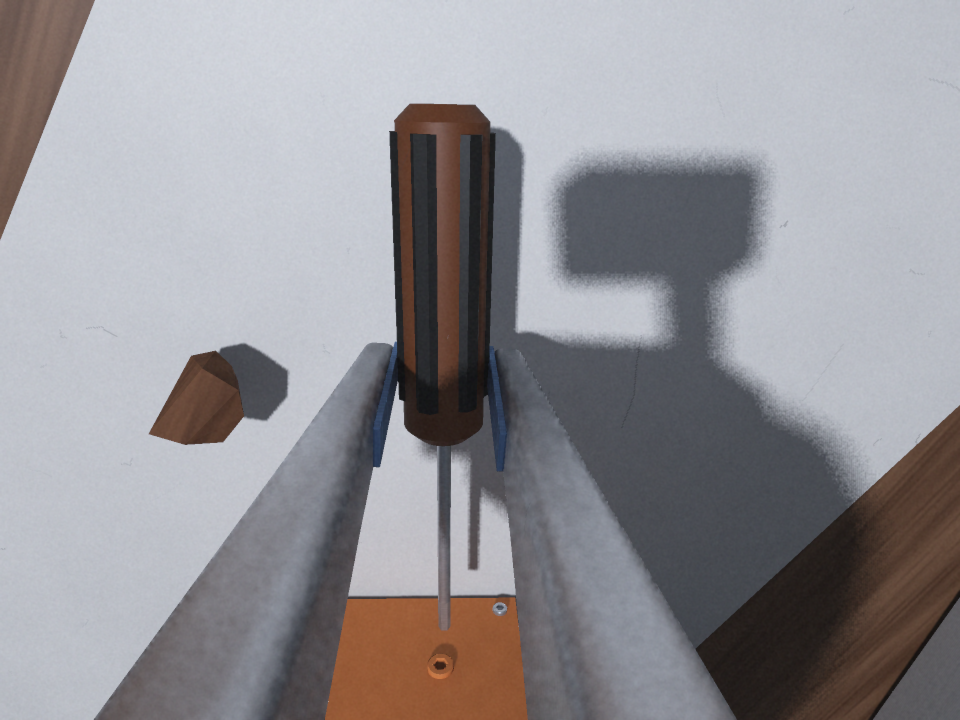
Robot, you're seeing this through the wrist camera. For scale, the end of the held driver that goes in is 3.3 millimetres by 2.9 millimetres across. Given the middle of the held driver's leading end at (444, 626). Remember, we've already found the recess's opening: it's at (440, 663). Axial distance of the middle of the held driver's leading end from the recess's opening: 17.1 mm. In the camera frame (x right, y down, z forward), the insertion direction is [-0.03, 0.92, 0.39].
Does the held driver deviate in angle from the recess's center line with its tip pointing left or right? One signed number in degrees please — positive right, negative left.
0

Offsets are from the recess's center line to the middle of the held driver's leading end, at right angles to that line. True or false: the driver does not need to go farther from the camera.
False
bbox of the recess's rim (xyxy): [434, 659, 446, 668]
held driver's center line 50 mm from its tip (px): (443, 473)
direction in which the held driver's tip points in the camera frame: [-0.02, 0.92, 0.39]
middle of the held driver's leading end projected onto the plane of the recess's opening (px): (444, 671)
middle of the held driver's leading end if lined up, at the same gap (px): (440, 619)
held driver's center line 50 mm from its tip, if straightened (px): (444, 473)
